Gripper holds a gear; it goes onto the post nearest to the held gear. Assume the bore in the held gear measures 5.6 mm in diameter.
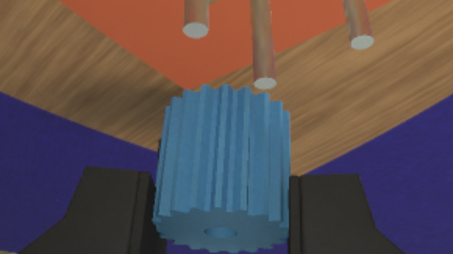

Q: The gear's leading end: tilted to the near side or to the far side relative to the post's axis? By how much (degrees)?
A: far side, 1°

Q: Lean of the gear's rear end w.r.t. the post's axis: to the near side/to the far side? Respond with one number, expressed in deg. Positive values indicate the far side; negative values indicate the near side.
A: -1

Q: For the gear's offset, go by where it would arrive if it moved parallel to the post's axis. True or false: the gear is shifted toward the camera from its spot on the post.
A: False

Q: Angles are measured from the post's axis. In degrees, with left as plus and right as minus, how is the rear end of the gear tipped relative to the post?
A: +4°

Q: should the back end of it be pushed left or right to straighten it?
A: right

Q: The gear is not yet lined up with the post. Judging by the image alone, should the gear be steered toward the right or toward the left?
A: Toward the left

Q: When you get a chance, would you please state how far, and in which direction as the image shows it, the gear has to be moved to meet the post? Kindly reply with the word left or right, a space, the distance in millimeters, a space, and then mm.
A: left 6 mm

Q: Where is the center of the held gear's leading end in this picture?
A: (227, 118)

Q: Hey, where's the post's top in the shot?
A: (195, 30)

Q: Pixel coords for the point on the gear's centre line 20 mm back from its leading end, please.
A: (221, 216)

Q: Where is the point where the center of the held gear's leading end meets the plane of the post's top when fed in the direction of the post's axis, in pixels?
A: (226, 36)

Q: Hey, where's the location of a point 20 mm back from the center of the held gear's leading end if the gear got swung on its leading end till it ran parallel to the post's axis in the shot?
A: (230, 217)
